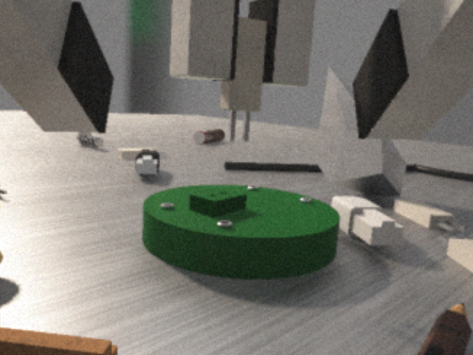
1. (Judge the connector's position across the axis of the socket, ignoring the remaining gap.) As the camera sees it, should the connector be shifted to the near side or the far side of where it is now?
the far side
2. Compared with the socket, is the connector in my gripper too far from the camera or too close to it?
It's too close to the camera.
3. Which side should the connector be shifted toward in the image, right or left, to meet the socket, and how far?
Left, 5.3 mm
